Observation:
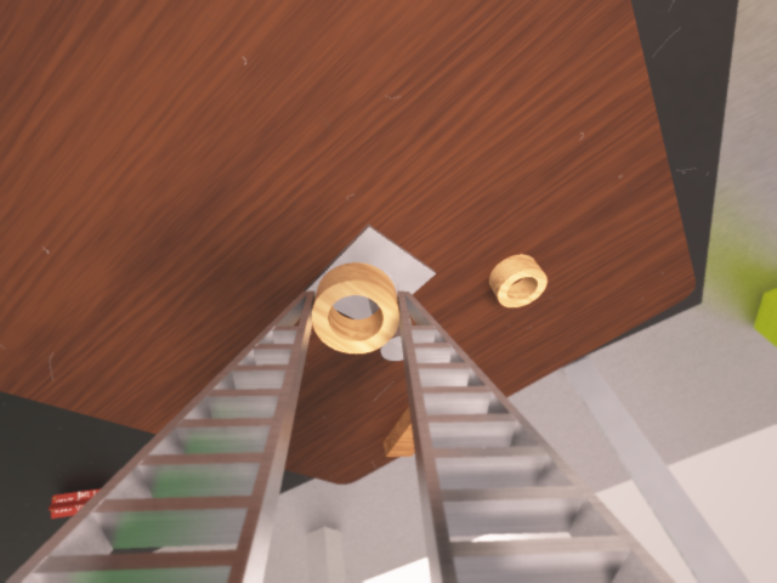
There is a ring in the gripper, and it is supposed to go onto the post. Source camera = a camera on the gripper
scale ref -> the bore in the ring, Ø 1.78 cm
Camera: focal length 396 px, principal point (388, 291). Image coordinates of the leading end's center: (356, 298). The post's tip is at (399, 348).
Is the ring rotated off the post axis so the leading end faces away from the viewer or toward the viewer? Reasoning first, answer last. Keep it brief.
Leading end at (356, 298)
10 mm back along its center line: (356, 314)
If it were straight, that would be at (360, 318)
The difference has a component of 5.1 px toward the viewer
At about 2.1 px/mm, that's 5.1 / 2.1 = 2.4 mm
Its rear end leans asin(2.4 / 10) = 14° that way, so its leading end points away from the viewer
=> Away
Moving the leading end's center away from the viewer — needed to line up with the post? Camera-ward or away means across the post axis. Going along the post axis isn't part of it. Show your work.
Leading end at (356, 298), post at (399, 348)
Gap along the axis ≈ 7.7 mm
Pushed straight on, it lands at (353, 283)
Its miss has a component of 73.7 px toward the viewer
Scale that way ≈ 1.68 px/mm
Offset = 73.7 / 1.68 = 43.9 mm
=> Yes
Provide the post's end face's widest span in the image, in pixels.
38
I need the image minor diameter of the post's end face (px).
24
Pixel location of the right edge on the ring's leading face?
(395, 290)
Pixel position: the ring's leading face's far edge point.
(364, 330)
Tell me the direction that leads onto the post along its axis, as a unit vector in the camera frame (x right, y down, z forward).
[-0.20, -0.67, 0.72]
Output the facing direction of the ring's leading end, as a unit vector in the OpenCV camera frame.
[-0.05, -0.50, 0.87]
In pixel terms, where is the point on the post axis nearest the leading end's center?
(403, 362)
